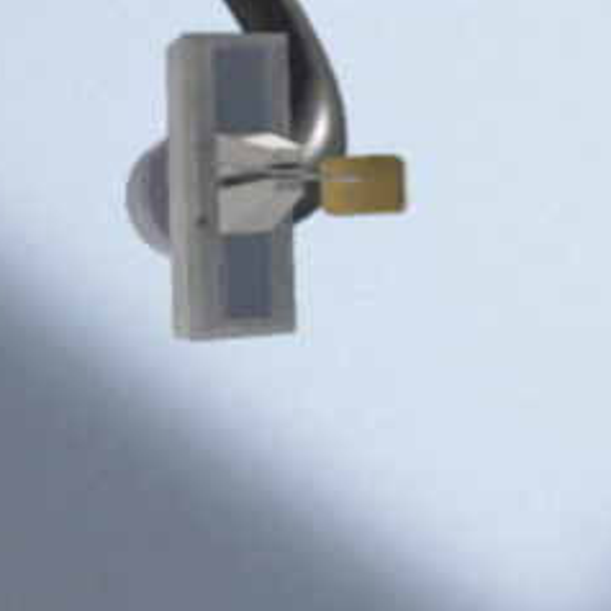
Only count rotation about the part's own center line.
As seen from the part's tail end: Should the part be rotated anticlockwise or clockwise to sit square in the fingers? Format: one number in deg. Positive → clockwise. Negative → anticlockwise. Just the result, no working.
+10
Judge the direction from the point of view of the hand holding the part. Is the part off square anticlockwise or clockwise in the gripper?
anticlockwise
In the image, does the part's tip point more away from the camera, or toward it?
toward
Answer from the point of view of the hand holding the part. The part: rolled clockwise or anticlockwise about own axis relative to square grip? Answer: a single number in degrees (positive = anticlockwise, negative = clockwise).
+10
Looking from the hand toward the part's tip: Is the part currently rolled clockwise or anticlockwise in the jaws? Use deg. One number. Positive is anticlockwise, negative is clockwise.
+10
